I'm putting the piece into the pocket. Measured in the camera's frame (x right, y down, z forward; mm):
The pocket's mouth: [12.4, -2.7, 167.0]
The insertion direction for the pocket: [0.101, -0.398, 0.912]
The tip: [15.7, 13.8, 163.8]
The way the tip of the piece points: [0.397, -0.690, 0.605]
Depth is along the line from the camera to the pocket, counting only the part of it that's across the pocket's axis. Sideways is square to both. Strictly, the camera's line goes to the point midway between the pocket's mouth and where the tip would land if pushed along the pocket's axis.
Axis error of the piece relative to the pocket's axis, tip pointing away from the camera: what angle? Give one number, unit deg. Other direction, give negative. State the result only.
-25
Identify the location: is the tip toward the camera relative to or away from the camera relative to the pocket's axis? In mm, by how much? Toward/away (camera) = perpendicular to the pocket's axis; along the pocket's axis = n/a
13.8 mm away
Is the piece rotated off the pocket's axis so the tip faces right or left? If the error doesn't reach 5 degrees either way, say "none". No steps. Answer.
Right
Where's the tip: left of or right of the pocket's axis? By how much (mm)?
4.5 mm right
